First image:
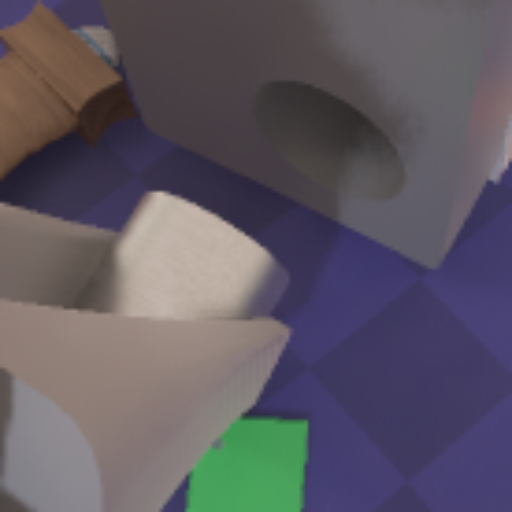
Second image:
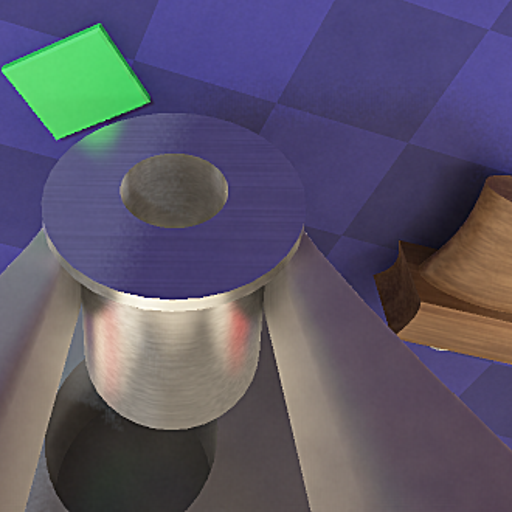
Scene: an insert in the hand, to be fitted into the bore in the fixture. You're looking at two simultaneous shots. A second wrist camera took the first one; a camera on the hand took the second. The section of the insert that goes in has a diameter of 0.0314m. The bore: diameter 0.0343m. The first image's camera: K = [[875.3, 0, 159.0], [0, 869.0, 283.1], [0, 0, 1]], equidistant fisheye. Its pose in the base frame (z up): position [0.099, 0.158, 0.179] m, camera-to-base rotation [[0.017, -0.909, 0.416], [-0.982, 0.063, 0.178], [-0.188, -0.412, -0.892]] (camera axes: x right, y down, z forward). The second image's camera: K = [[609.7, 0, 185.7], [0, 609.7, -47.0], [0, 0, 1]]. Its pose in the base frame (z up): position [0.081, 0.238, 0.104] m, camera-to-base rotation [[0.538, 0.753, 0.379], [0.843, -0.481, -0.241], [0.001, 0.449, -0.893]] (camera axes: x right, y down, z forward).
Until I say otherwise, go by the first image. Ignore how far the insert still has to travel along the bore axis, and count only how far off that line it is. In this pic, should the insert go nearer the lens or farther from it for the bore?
Nearer

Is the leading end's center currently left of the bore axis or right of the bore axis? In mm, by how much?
Left, 6.9 mm

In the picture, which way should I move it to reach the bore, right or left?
right

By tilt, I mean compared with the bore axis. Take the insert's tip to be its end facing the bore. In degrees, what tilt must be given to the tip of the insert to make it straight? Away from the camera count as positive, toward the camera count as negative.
+7°

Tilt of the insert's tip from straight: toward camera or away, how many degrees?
Toward, 7°
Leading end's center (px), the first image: (216, 238)
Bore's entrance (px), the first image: (326, 143)
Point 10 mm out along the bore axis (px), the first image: (300, 182)
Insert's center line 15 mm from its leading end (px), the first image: (174, 306)
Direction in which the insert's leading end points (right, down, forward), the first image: [0.53, -0.84, 0.13]
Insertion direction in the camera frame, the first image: [0.56, -0.79, 0.25]
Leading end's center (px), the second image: (172, 337)
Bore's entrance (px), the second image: (132, 425)
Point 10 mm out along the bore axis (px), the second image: (131, 397)
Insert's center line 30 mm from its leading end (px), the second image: (174, 203)
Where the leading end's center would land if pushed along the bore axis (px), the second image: (170, 421)
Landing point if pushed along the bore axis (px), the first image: (292, 130)
